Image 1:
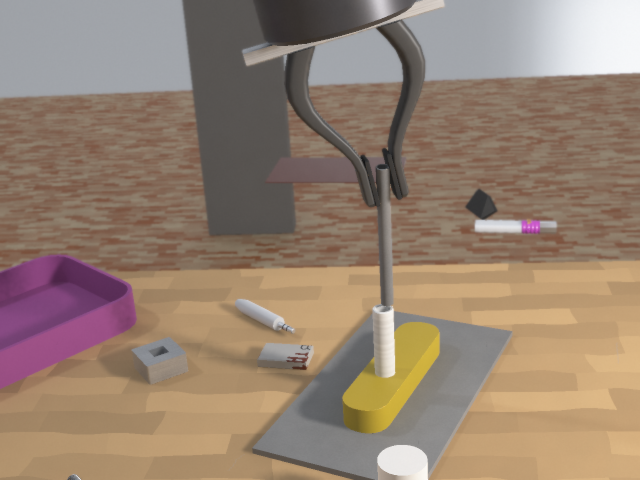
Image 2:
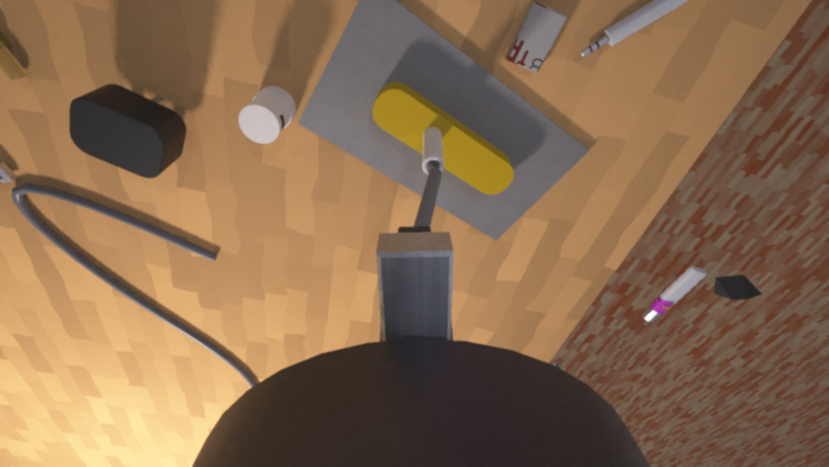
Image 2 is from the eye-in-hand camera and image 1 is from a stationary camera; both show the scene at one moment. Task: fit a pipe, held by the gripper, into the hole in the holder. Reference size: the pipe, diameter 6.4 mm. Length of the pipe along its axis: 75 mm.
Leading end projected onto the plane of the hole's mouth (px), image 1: (387, 306)
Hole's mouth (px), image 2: (433, 166)
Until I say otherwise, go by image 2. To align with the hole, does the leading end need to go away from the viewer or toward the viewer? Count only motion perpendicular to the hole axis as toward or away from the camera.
Toward
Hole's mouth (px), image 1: (382, 308)
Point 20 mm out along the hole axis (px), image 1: (381, 271)
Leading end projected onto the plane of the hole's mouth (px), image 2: (435, 171)
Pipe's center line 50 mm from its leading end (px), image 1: (384, 215)
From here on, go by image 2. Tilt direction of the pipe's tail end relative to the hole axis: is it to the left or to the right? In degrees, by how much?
Left, 8°
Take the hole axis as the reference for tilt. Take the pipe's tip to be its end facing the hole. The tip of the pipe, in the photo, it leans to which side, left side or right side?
right
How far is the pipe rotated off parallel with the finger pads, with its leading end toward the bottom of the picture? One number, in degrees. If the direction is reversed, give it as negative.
-10
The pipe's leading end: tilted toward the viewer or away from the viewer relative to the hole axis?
Away
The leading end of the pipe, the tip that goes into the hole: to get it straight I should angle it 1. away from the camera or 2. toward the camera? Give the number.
2
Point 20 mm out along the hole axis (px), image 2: (434, 187)
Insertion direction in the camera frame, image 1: [0.06, 0.92, 0.39]
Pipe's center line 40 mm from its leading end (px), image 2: (423, 218)
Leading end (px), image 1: (387, 302)
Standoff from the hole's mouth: 2.3 mm
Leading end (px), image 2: (435, 173)
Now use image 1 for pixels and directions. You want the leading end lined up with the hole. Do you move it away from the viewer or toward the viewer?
Toward
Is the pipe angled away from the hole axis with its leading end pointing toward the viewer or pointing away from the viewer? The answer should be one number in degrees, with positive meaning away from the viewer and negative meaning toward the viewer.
8
